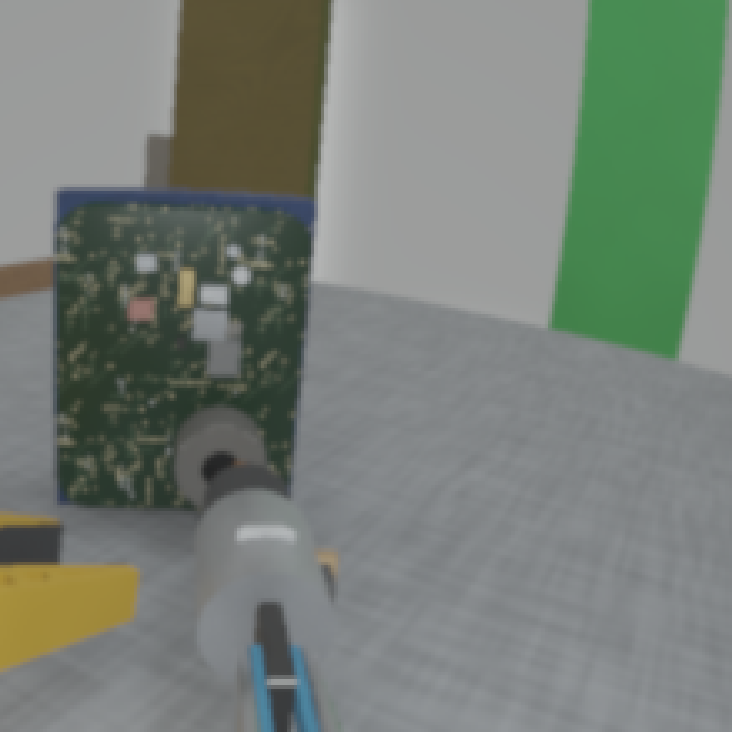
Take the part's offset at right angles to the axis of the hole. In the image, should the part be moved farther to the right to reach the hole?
No
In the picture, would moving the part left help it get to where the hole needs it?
Yes
